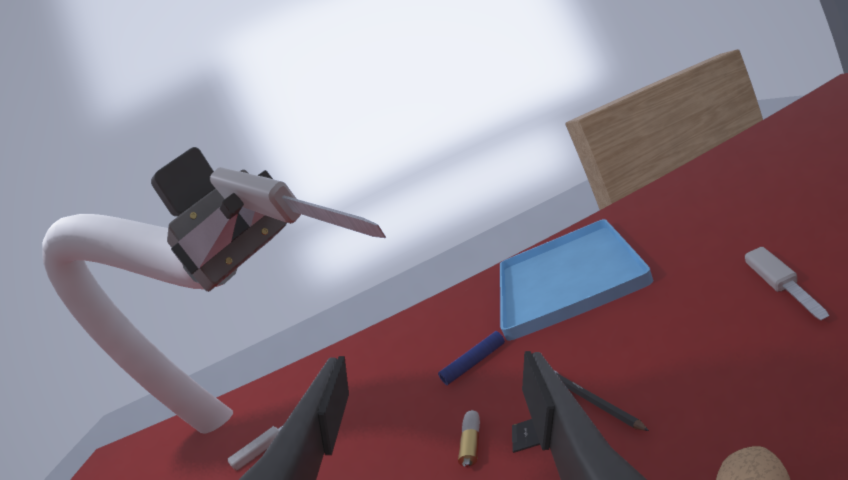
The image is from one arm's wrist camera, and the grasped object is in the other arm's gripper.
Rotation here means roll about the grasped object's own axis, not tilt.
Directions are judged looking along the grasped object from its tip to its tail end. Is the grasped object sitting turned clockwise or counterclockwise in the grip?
Counterclockwise

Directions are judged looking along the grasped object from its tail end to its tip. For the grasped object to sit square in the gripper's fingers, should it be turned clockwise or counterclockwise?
Counterclockwise
